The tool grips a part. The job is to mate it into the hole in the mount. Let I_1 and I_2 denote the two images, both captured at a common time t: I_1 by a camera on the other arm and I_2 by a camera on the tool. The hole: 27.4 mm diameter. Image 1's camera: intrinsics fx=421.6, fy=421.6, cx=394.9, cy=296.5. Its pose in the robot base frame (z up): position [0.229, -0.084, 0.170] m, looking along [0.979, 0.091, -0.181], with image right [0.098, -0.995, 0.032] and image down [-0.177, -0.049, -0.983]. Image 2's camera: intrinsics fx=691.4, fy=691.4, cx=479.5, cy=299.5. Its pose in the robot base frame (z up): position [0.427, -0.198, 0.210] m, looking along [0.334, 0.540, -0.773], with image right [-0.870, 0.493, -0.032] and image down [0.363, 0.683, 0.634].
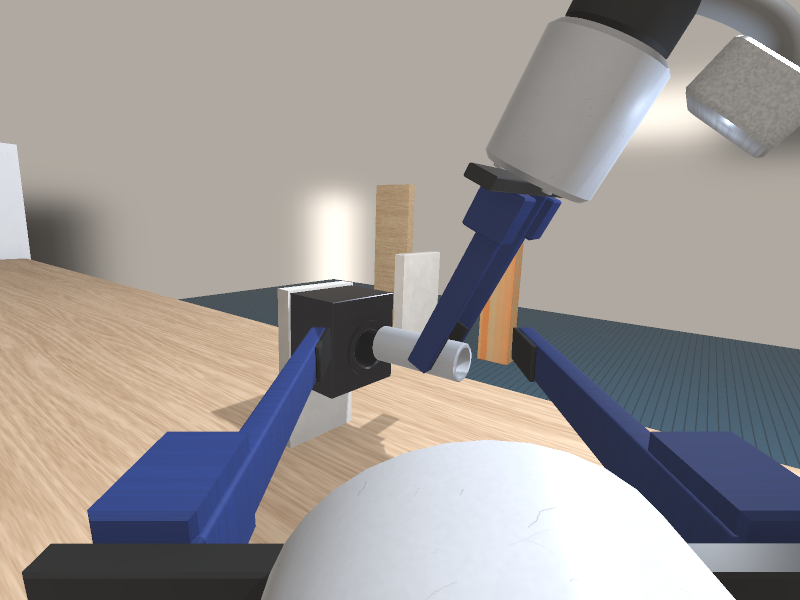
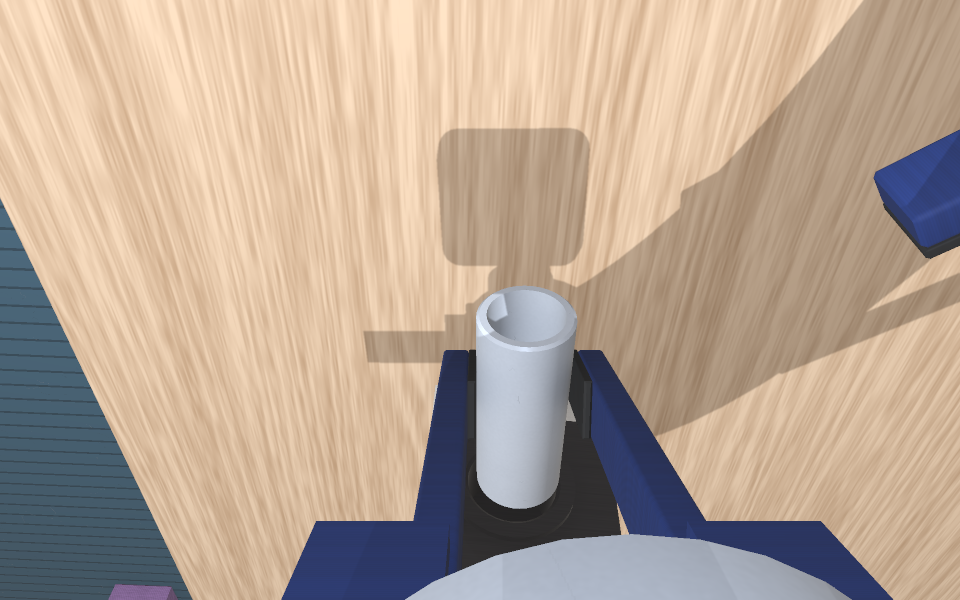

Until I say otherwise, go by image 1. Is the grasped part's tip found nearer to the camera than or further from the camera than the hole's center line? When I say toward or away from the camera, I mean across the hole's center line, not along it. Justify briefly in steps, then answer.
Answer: Image 1: tip at (383, 343), hole at (370, 348)
Image 2: tip at (517, 473), hole at (512, 480)
Let g be the gap along the axis, d the offset away from image 1's camera, and s the offset downward in image 1
s ≈ -6.1 mm
In image 1 it looks 7.6 mm out along the axis: 0.75 g + 0.66 d + 0.01 s = 7.6
In image 2 it looks 1.0 mm across the axis (right is positive): -0.98 d + 0.22 s = 1.0
Solving: g = 12.3 mm, d = -2.4 mm
Final answer: Nearer

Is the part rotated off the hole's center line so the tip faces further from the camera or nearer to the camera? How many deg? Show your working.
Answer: If it were straight, the part would be seen about 50° from end-on
It's seen about 56° from end-on
Its tail end leans 56 - 50 = 6° further from the camera, so its tip points nearer to the camera
Final answer: 6 degrees nearer

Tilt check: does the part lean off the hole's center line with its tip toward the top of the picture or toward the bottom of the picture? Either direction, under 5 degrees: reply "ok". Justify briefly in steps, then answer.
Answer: Tip at (383, 343)
50 mm back along its center line: (449, 359)
If it were straight, that would be at (444, 360)
The difference has a component of 2.7 px toward the top of the picture
At about 1.66 px/mm, that's 2.7 / 1.66 = 1.6 mm
Its tail end leans asin(1.6 / 50) = 2° that way, so its tip points toward the bottom of the picture
Final answer: ok

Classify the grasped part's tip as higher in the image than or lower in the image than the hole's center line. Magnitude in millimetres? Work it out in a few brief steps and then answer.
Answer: Tip at (383, 343), hole at (370, 348)
Gap along the axis ≈ 12.3 mm
Pushed straight in, it lands at (370, 339)
Its miss has a component of 8.7 px toward the top of the picture
Scale that way ≈ 1.44 px/mm
Offset = 8.7 / 1.44 = 6.0 mm
Final answer: 6.0 mm higher

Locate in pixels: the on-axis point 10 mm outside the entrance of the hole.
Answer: (380, 351)

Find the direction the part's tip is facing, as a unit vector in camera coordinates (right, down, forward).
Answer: [-0.82, -0.14, 0.56]

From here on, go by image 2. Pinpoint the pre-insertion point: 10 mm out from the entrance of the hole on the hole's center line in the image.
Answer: (517, 459)

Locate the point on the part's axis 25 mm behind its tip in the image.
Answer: (521, 414)

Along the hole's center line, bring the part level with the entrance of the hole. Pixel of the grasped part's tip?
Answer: (512, 498)
